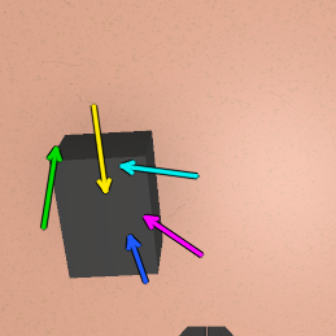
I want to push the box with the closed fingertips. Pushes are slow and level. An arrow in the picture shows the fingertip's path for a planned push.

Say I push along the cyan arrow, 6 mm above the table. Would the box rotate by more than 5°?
Yes
